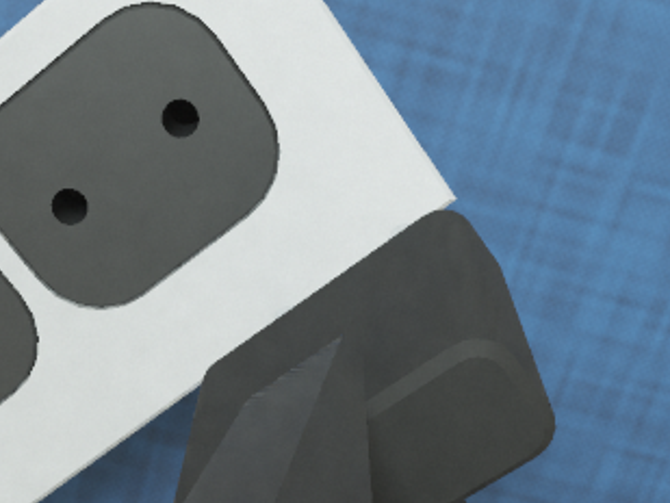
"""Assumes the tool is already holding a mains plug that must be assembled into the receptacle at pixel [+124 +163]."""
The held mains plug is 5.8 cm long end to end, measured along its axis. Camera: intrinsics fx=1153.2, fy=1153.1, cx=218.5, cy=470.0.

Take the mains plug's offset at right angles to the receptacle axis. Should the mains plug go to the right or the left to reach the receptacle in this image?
The left

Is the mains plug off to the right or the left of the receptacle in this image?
The right

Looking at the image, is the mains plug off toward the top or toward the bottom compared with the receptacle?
It's off toward the bottom of the image.

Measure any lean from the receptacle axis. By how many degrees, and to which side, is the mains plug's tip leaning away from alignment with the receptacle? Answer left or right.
4.4 degrees, right

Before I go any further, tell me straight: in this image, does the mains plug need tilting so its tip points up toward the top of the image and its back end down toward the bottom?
No

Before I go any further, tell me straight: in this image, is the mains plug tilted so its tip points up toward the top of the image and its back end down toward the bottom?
Yes
